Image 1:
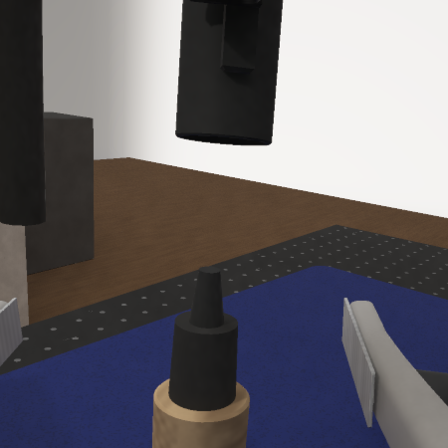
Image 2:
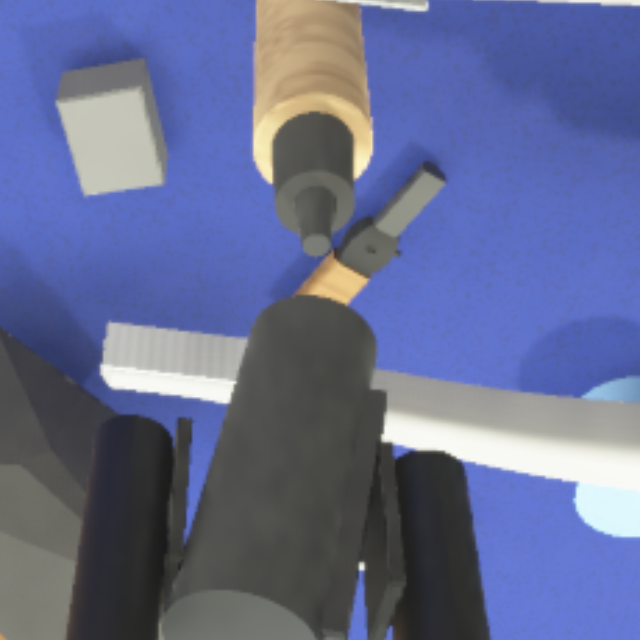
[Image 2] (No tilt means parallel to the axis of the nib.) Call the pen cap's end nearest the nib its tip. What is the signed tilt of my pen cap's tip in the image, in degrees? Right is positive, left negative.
10°
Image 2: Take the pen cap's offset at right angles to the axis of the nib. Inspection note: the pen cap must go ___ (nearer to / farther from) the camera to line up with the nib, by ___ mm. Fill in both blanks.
Farther from, 1.3 mm
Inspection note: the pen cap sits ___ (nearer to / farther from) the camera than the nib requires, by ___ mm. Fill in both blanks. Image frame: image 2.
Nearer to, 1.3 mm
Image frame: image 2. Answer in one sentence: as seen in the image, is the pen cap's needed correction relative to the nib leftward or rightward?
Its needed correction is rightward.
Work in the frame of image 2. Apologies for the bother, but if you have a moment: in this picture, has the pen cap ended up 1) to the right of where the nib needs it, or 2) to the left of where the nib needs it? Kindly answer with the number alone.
2
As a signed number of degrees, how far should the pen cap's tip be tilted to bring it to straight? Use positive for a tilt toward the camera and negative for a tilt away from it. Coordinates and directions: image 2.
+2°
